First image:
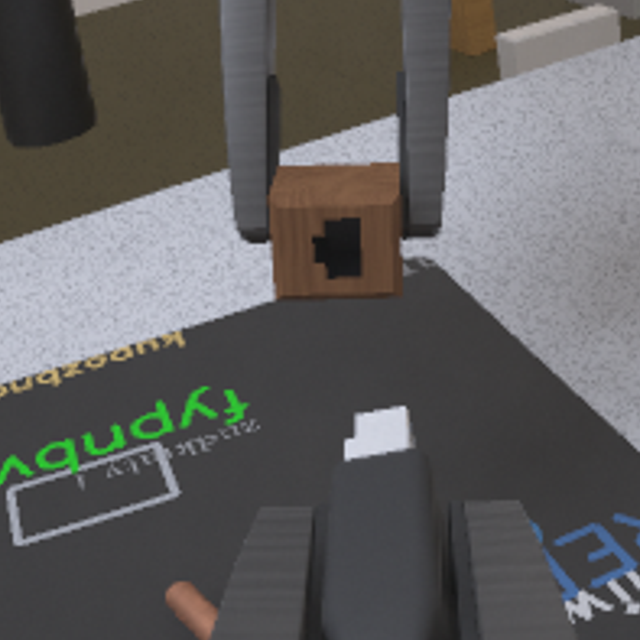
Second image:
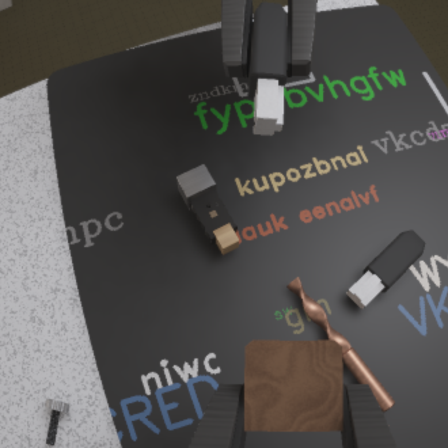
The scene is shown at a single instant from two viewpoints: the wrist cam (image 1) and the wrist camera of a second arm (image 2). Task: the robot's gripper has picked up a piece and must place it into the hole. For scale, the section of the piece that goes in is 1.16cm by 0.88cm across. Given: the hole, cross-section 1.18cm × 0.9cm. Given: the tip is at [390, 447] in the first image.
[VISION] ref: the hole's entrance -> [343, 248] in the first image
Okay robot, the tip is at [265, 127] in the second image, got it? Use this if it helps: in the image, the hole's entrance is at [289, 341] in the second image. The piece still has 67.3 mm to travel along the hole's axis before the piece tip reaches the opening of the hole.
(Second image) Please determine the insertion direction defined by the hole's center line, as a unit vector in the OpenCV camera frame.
[0.00, 0.97, -0.25]
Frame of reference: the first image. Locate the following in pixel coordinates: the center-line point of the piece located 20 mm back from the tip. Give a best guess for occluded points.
[391, 529]
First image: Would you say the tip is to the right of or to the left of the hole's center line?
right
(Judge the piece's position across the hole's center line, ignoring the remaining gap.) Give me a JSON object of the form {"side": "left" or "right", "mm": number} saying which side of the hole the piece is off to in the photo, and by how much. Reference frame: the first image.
{"side": "right", "mm": 8.4}
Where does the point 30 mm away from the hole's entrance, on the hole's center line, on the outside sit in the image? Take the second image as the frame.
[289, 235]
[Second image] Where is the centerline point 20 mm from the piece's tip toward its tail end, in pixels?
[266, 75]
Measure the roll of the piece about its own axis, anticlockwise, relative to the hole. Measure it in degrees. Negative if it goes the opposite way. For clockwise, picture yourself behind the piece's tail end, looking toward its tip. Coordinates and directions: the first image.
10
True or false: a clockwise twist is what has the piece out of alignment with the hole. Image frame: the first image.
False
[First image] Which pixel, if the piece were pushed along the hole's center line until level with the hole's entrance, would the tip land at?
[387, 270]
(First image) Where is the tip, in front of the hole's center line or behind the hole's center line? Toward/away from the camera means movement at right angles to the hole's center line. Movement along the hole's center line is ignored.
behind
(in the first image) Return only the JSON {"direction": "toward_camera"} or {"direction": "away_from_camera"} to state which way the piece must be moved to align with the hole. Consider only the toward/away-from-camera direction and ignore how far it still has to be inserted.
{"direction": "toward_camera"}
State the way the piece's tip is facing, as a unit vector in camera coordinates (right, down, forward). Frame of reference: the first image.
[-0.02, -0.24, 0.97]
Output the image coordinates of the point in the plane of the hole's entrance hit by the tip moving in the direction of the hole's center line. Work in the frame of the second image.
[260, 342]
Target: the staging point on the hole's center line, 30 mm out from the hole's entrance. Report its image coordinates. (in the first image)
[337, 310]
